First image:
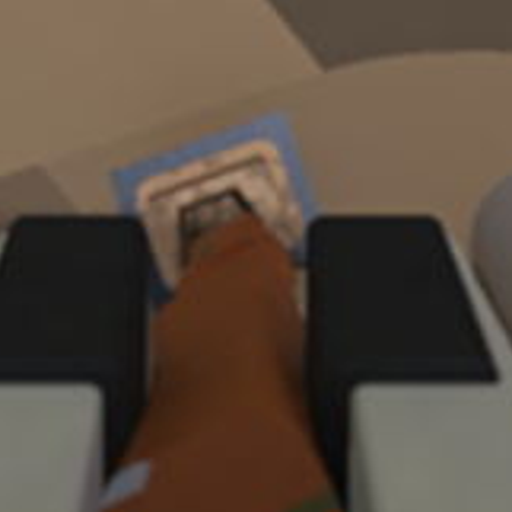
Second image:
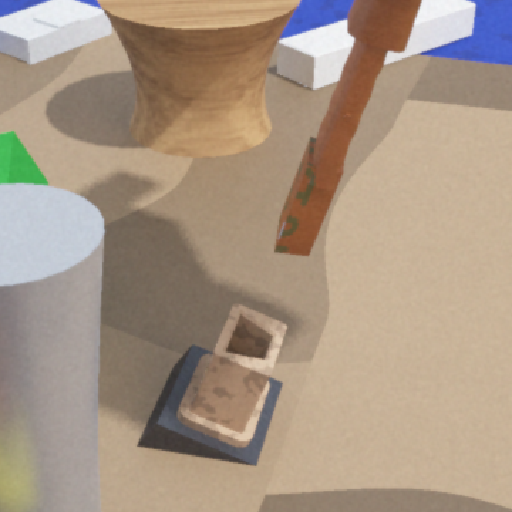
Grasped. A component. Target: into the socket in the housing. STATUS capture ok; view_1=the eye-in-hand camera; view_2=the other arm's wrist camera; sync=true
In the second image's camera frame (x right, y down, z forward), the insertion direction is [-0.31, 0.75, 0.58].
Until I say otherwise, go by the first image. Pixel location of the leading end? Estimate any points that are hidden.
[234, 250]

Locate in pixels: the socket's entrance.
[217, 226]

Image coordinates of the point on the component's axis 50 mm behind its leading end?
[230, 358]

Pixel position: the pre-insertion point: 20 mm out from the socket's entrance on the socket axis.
[213, 246]

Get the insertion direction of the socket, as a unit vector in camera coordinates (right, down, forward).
[0.02, 0.11, 0.99]

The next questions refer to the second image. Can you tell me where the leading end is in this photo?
[292, 240]

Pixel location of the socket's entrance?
[251, 338]

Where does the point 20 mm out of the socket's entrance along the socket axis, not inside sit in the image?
[286, 261]

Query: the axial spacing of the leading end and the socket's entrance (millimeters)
26 mm

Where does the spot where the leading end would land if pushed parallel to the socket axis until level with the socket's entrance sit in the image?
[246, 345]

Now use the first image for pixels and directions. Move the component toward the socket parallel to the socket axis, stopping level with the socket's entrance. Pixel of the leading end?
[237, 223]

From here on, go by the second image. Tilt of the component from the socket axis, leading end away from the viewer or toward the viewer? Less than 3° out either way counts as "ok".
ok

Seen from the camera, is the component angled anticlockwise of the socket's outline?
Yes

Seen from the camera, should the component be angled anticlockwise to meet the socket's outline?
No

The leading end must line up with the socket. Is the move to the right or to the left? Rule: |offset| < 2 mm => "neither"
neither

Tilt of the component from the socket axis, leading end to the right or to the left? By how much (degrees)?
right, 2°

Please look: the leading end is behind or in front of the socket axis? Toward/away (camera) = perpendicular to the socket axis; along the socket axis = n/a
in front

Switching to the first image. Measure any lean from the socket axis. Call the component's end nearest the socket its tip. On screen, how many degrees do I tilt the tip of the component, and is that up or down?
2°, down

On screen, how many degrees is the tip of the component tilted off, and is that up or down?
2°, up
